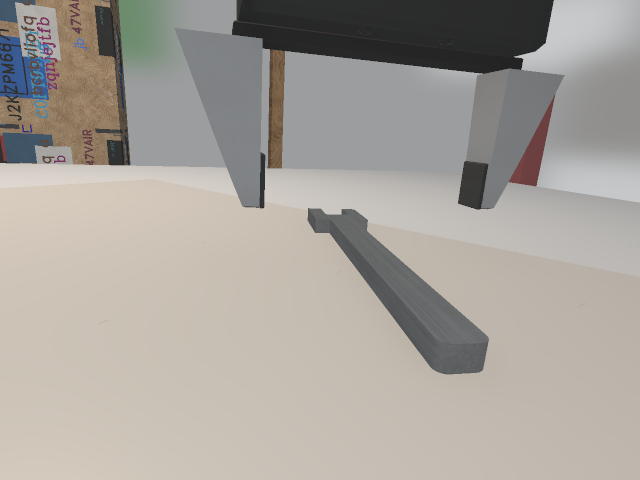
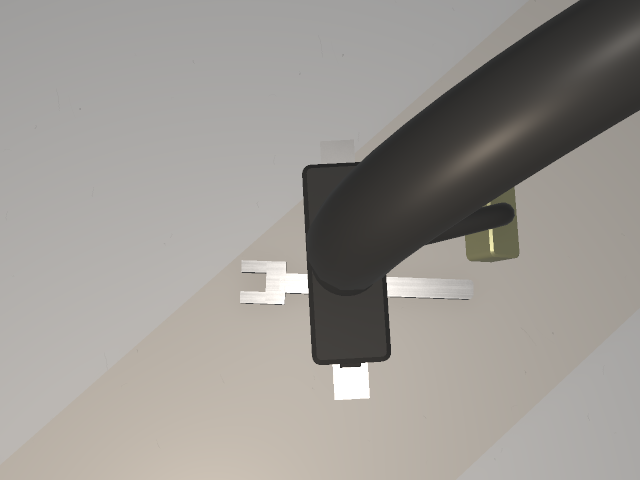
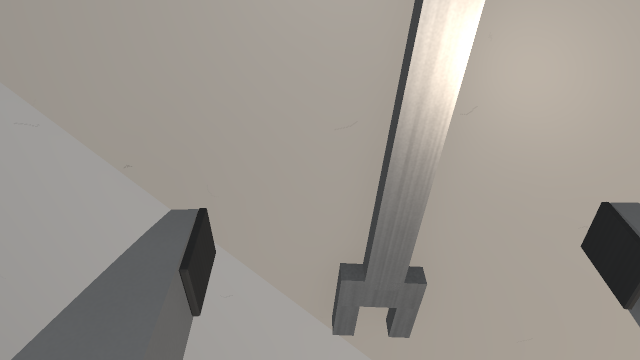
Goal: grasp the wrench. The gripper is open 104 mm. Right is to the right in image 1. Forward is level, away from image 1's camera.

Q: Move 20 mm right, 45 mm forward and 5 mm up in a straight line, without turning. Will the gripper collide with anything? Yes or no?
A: No
